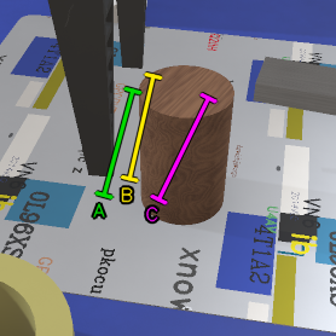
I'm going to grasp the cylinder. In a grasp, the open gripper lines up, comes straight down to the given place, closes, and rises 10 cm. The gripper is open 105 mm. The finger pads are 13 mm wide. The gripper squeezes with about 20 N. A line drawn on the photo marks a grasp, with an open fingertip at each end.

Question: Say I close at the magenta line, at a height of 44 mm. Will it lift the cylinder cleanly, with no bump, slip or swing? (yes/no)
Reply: yes
